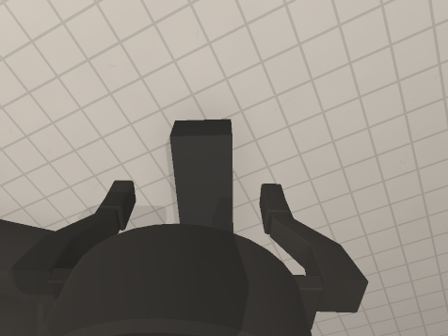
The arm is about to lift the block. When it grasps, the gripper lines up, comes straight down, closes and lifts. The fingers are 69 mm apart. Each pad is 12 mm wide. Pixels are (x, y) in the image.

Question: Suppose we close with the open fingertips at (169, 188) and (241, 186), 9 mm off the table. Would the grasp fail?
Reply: No.
